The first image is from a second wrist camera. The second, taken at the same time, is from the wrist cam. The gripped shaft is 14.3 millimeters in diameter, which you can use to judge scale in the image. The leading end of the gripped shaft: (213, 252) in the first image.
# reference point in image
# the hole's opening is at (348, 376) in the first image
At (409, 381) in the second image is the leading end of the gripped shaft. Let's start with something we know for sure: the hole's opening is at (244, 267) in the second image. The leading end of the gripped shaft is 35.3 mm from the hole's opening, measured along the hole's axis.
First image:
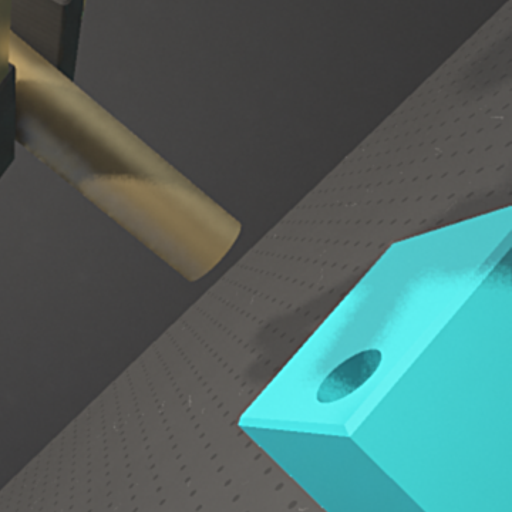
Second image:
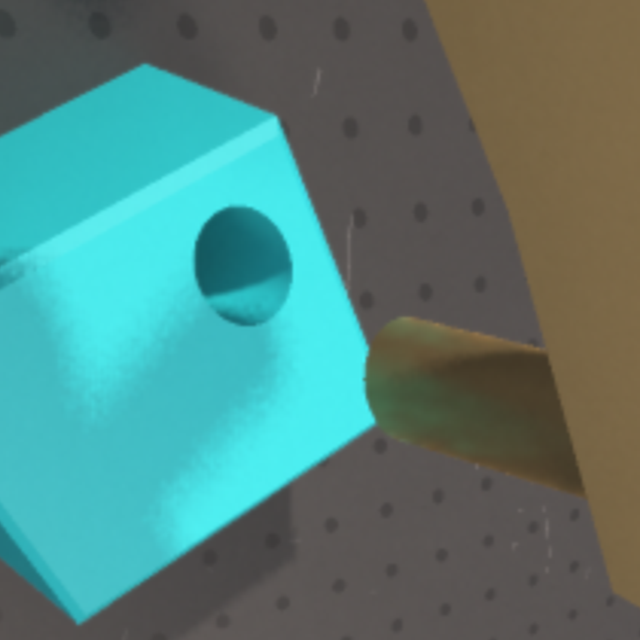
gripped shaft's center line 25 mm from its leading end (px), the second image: (552, 421)
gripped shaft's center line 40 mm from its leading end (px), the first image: (54, 120)
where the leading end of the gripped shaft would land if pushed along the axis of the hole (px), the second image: (256, 300)
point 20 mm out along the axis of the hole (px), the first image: (276, 304)
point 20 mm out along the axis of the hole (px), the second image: (328, 310)

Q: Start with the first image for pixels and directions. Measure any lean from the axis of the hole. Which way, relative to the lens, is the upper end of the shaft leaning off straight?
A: Toward the lens

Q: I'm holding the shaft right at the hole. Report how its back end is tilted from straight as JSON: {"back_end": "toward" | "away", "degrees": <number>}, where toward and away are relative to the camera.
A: {"back_end": "toward", "degrees": 7}

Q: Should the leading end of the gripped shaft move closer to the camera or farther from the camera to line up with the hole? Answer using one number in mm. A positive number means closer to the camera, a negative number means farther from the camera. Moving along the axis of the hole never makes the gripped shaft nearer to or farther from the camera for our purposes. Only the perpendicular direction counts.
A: 4.1

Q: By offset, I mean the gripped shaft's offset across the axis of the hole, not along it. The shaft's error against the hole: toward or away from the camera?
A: Away
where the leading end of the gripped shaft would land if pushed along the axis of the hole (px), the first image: (336, 375)

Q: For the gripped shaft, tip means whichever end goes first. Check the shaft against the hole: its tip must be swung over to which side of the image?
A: Left

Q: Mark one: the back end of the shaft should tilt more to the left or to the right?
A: right
